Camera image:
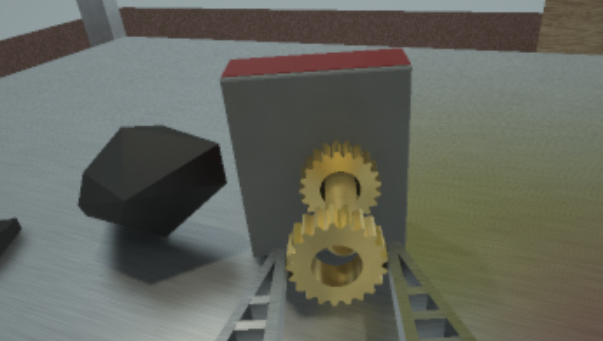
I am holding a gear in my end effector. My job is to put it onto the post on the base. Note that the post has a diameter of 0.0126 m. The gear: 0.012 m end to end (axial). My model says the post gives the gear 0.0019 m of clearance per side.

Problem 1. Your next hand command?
Move the gear 3 mm to the right. Then push it straight on.
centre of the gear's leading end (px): [336, 246]
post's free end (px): [344, 244]
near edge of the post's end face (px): [343, 233]
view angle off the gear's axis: 34.2 deg
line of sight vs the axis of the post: 34.3 deg
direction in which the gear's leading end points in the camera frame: [-0.02, -0.59, 0.81]
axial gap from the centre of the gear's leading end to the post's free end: 0 mm
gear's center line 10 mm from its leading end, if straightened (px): [336, 263]
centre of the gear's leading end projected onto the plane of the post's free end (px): [336, 245]
